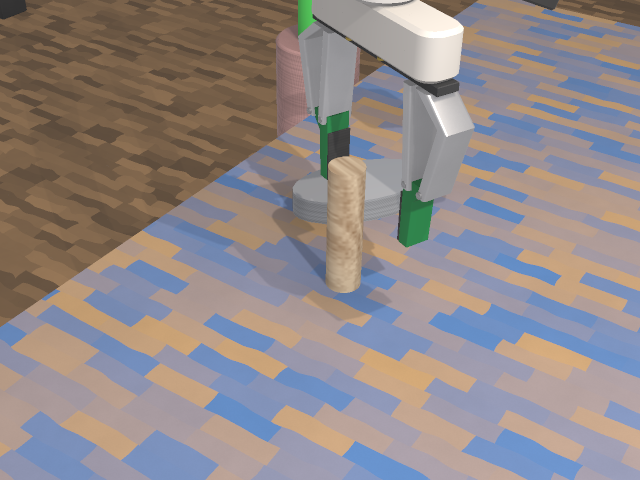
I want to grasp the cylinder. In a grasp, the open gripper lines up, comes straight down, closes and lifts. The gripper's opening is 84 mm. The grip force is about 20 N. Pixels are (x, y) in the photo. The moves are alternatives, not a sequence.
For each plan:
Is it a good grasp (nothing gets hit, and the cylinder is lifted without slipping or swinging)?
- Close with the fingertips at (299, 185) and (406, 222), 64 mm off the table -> Yes.
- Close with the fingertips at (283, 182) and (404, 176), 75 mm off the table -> No.
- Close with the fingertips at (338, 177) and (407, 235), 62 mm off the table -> No.
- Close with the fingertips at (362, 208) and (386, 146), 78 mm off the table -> No.
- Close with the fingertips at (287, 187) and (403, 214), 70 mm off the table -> Yes.
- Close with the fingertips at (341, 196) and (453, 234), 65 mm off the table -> No.
